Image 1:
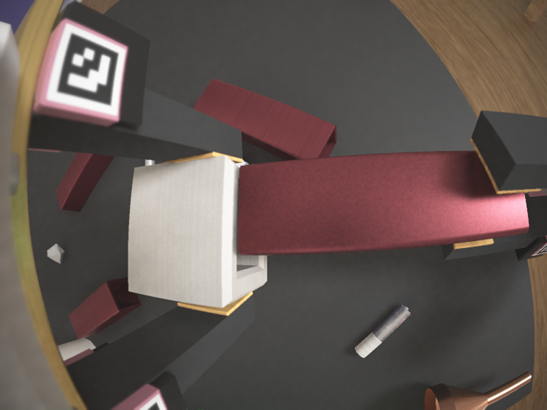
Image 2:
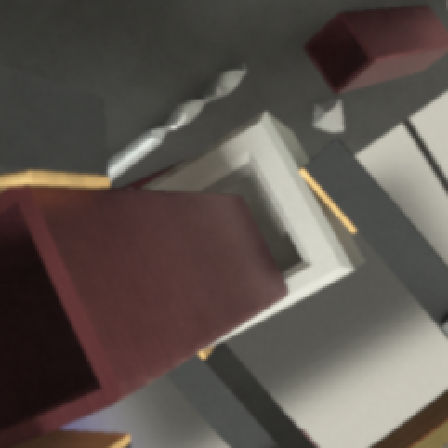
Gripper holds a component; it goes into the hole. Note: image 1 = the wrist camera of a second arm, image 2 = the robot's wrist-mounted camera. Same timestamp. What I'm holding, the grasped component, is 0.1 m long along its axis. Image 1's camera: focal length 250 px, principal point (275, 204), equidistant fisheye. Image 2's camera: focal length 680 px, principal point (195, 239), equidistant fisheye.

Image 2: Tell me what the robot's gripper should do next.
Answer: Roll the component 2° anticlockwise, as seen from its back end. Shift the component 7.4 mm toward the top of the picture and 3.0 mm nearer to the camera. Then push it straight in.

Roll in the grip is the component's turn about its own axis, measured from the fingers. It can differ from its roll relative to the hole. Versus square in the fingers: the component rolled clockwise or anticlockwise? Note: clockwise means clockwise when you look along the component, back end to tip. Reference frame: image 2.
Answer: Anticlockwise
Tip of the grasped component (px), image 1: (253, 215)
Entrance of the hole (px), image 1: (252, 230)
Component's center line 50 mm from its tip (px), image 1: (390, 206)
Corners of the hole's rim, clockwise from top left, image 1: (240, 184), (263, 199), (262, 265), (238, 272)
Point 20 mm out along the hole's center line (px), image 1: (303, 230)
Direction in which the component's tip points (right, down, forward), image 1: [-0.97, 0.06, 0.23]
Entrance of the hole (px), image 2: (226, 238)
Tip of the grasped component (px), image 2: (217, 268)
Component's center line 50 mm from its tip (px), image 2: (140, 289)
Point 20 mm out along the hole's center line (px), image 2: (203, 240)
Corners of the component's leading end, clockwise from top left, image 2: (146, 242), (240, 191), (291, 295), (194, 341)
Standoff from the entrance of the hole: 2.2 mm
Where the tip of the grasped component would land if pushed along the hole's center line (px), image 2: (219, 267)
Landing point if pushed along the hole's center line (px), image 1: (248, 215)

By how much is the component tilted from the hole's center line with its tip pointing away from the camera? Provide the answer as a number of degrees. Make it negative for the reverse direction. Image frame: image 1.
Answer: +1
